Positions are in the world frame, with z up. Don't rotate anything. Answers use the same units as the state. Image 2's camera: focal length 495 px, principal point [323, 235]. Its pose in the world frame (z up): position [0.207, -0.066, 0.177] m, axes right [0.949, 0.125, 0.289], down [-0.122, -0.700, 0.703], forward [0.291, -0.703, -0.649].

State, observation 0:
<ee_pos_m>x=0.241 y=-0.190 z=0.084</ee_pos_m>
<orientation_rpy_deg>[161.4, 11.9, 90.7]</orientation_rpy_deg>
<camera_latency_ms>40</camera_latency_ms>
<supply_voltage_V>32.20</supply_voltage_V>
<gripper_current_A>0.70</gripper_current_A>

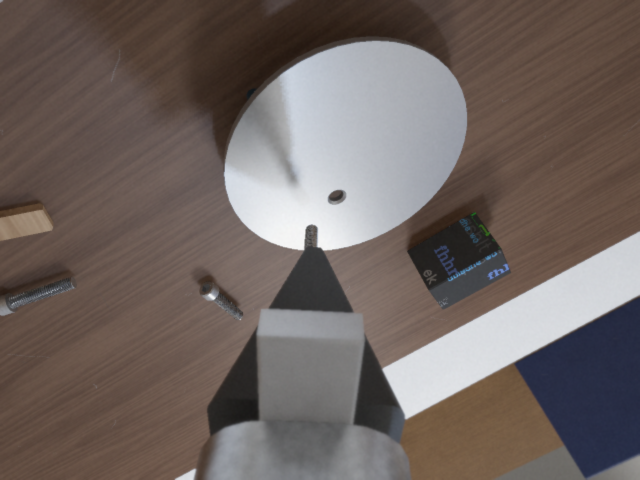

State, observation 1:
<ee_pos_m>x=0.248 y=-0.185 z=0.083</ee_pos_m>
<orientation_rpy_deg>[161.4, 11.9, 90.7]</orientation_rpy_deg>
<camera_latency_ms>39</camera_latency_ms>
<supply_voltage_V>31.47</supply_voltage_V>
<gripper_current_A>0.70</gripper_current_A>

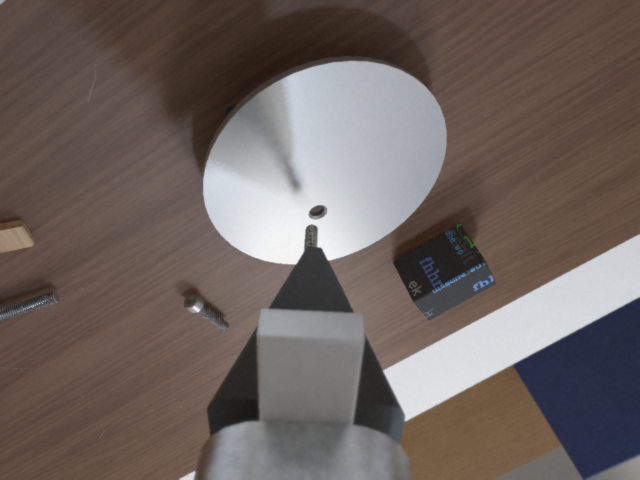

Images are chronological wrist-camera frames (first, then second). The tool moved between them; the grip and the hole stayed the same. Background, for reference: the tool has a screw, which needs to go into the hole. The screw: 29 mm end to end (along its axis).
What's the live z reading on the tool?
0.083
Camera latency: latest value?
39 ms
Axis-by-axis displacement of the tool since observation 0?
x=0.007 y=0.005 z=-0.001
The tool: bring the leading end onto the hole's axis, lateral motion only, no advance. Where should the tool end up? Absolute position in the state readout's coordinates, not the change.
x=0.253 y=-0.185 z=0.083
